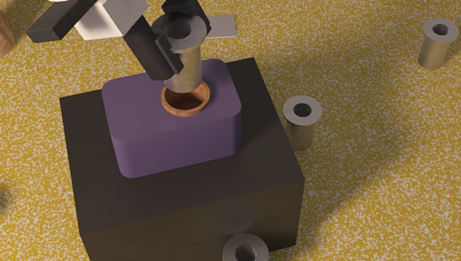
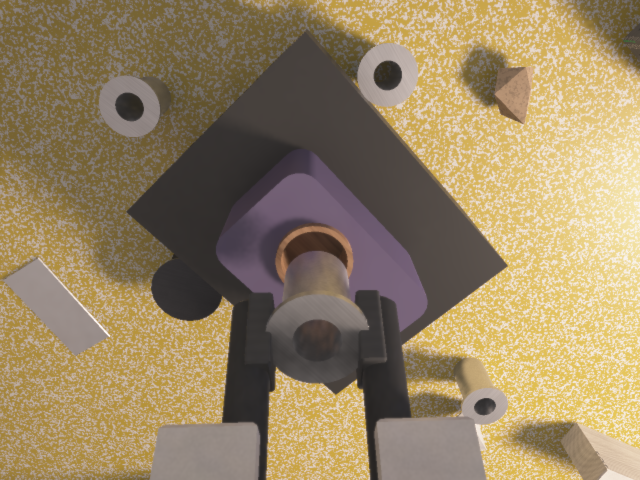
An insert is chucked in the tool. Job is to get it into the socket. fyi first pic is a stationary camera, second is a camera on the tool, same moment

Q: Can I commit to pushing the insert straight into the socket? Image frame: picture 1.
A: Yes. It's lined up and straight, so guide it straight in.
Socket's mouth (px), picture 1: (185, 94)
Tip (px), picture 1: (183, 78)
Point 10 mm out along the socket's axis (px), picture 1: (184, 80)
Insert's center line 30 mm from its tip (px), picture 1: (178, 33)
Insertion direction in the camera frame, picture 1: [0.01, 0.61, 0.79]
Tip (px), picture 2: (316, 279)
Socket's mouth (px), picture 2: (314, 262)
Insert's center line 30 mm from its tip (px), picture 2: (317, 336)
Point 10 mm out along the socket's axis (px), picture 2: (314, 276)
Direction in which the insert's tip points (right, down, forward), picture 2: [-0.02, -0.39, 0.92]
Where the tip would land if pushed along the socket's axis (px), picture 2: (316, 262)
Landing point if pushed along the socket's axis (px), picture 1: (184, 94)
